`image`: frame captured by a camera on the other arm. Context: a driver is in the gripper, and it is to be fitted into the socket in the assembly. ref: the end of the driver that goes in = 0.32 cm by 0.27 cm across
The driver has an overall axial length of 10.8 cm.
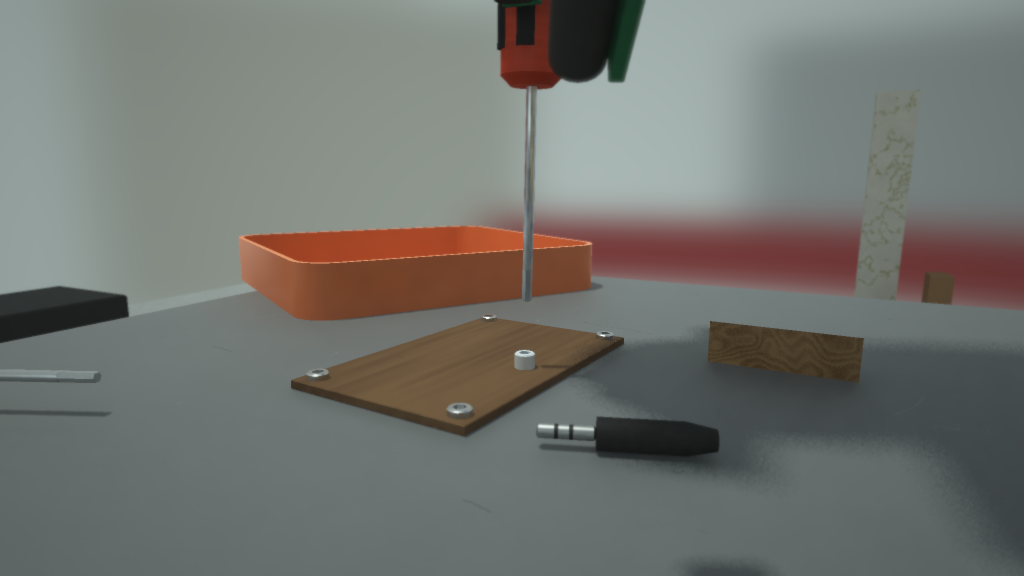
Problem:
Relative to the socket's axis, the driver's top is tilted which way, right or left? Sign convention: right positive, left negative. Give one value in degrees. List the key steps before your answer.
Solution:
Bottom at [526, 300]
50 mm back along its center line: [530, 137]
If it were straight, that would be at [529, 137]
The difference has a component of 1.5 px right
At about 3.32 px/mm, that's 1.5 / 3.32 = 0.5 mm
Its top leans asin(0.5 / 50) = 1° that way, so its bottom points left
=> 1

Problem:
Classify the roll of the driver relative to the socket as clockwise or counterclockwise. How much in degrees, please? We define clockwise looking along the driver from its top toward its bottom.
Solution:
Hard to tell from this view: probably between 1° counterclockwise and 47° counterclockwise. I'd look again from closer, or from another side.

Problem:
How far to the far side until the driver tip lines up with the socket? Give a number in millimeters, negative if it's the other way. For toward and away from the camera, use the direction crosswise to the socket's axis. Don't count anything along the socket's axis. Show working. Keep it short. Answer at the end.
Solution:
Bottom at [526, 300], socket at [524, 352]
Gap along the axis ≈ 16.7 mm
Pushed straight in, it lands at [526, 351]
Its miss has a component of 0.8 px to the far side
Scale that way ≈ 0.87 px/mm
Offset = 0.8 / 0.87 = 0.9 mm
=> -0.9
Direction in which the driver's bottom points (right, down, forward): [-0.02, 0.98, 0.18]
